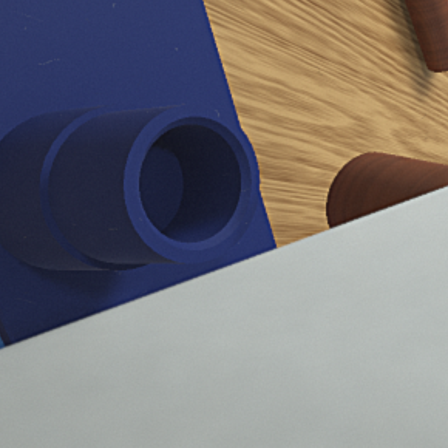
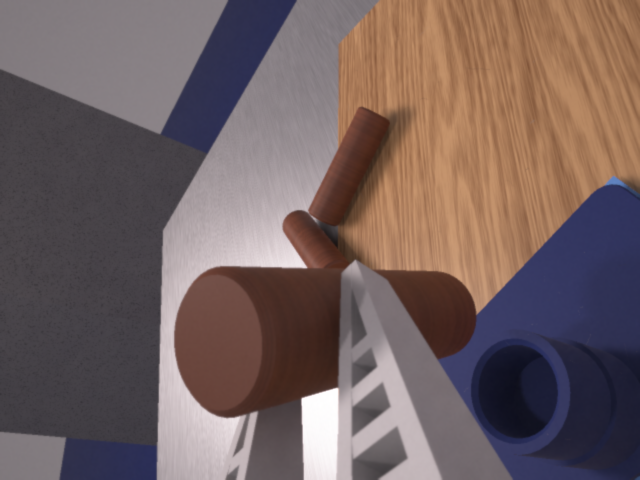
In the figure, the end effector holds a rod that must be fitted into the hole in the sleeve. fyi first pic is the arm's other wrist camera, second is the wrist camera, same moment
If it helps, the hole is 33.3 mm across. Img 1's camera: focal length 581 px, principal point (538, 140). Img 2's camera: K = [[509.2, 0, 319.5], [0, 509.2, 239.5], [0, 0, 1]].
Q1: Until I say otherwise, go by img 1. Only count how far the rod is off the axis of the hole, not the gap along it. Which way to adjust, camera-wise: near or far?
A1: Near.
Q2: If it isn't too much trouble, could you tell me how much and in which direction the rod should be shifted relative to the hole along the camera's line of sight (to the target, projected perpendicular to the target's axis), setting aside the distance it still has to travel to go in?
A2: 17 mm toward the camera
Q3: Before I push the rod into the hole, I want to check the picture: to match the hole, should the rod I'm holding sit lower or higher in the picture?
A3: higher
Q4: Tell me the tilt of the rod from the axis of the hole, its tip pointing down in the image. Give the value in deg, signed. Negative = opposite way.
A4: -10
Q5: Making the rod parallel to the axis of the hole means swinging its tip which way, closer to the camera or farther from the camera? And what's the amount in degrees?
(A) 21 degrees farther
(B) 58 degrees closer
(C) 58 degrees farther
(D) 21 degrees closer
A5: D
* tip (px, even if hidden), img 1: (367, 200)
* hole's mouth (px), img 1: (200, 182)
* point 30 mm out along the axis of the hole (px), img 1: (289, 178)
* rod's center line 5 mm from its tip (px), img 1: (378, 203)
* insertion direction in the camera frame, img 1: [-0.95, 0.06, 0.29]
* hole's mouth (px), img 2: (511, 389)
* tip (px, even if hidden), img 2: (437, 313)
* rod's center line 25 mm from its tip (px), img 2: (399, 318)
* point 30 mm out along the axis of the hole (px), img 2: (456, 376)
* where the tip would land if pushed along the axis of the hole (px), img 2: (514, 338)
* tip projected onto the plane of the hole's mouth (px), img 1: (248, 204)
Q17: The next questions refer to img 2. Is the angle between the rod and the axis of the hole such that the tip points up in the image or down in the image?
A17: up
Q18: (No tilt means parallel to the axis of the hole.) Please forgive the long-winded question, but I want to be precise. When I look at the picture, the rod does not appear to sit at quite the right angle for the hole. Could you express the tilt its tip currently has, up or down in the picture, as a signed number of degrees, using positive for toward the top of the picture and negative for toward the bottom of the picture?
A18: +12°
